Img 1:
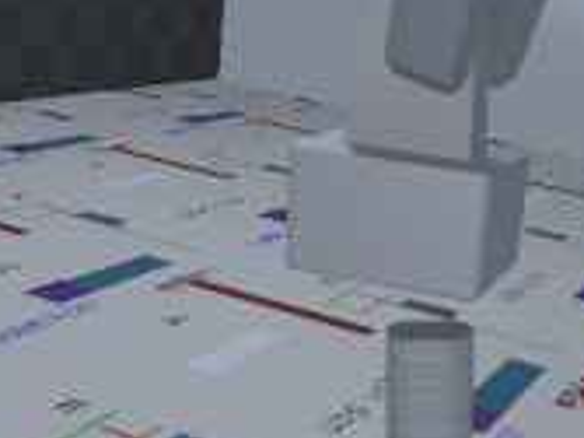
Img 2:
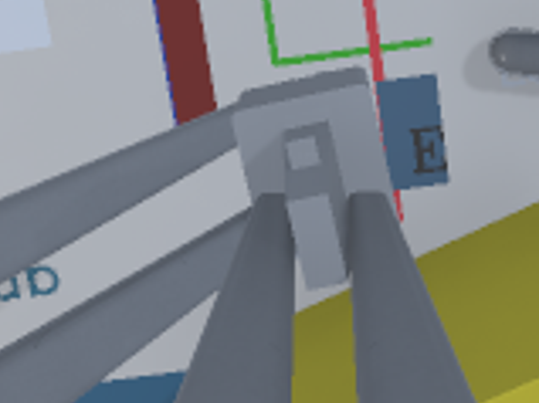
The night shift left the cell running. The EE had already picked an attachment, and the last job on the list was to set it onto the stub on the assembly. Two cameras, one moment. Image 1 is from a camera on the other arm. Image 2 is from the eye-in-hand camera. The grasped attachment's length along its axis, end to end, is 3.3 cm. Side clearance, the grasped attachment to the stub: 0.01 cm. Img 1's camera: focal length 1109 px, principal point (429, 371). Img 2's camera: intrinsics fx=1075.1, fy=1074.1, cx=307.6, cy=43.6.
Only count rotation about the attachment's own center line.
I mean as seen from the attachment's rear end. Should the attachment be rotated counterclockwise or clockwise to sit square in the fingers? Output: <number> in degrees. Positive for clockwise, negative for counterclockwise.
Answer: 12
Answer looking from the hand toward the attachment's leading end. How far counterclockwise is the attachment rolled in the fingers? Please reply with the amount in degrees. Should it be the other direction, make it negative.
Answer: 12
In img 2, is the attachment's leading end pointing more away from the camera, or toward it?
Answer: Away
